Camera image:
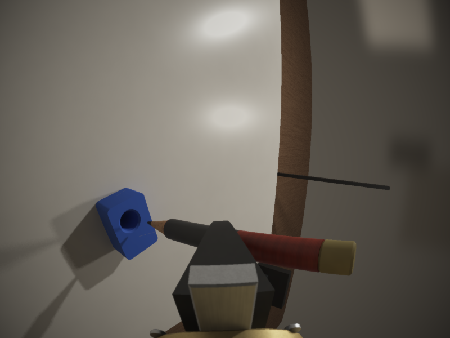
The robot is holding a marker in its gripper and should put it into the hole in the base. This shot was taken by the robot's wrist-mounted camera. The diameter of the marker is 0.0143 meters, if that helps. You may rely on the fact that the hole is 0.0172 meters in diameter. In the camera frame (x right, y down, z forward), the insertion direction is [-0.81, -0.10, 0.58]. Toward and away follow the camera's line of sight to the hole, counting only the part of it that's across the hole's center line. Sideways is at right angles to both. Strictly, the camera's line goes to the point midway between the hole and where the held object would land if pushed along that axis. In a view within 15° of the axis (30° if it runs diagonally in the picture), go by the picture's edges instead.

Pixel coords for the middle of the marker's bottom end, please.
[147, 222]
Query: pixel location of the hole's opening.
[130, 221]
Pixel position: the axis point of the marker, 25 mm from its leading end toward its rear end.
[166, 227]
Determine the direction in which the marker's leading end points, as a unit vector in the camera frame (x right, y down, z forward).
[-0.79, 0.04, 0.62]
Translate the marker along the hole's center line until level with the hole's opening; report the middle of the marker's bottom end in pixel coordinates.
[141, 219]
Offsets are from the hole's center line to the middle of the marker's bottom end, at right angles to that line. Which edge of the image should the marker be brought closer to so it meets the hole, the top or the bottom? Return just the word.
bottom
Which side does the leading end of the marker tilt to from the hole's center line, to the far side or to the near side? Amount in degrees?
far side, 7 deg
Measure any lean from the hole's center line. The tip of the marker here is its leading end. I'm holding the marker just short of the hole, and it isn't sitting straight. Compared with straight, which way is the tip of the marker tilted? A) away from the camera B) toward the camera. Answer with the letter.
A
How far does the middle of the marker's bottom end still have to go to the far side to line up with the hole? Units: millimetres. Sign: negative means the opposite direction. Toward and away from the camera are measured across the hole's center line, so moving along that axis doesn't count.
-9
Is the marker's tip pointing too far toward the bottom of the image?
Yes
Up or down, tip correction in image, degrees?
Up 6°
